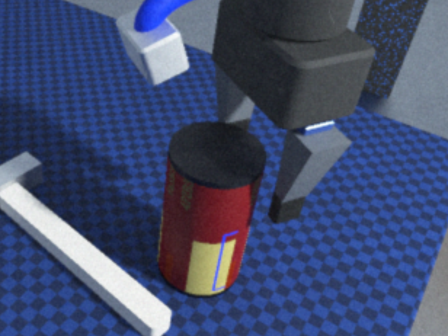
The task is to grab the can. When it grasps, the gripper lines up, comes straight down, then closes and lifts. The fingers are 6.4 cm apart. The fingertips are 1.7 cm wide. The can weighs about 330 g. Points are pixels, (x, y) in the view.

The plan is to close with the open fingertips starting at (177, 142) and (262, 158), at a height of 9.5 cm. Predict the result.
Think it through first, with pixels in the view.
Way in: clear.
The fingers overlap it by 2.7 cm from their tips.
They meet a corner or a slope.
That's too steep for friction to hold.
Answer: It slips out as the fingers close.
